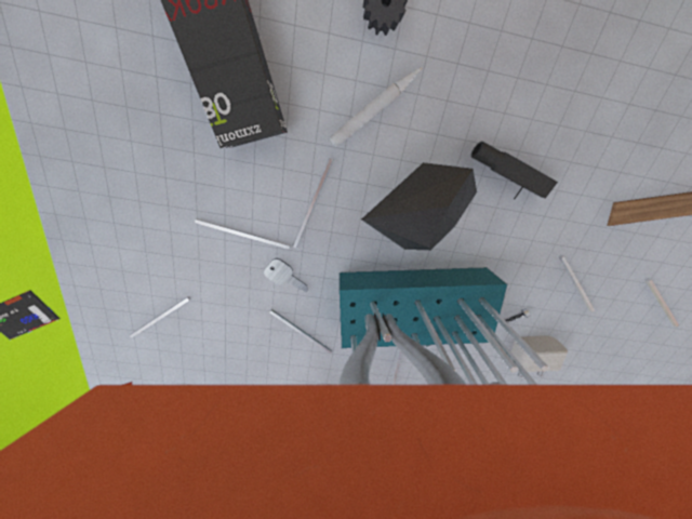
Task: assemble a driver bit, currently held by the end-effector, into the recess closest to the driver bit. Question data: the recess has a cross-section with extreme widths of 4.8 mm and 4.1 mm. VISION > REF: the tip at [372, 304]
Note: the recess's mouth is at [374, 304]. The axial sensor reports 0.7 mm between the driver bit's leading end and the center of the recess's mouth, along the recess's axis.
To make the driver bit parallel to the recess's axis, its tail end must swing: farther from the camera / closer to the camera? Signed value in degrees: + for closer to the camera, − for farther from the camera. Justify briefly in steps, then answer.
If it were straight, the driver bit would be seen about 34° from end-on
It's seen about 14° from end-on
Its tail end leans 34 - 14 = 20° closer to the camera, so its tip points farther from the camera
Answer: -20

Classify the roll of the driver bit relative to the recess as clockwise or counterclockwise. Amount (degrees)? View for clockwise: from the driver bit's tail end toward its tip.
Hard to tell from this view: probably between 26° clockwise and 27° counterclockwise. A closer look or another angle would help.

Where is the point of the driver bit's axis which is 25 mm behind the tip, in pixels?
[376, 313]

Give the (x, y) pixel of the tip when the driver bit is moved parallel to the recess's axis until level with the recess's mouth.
[372, 303]

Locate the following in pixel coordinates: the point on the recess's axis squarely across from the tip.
[374, 304]
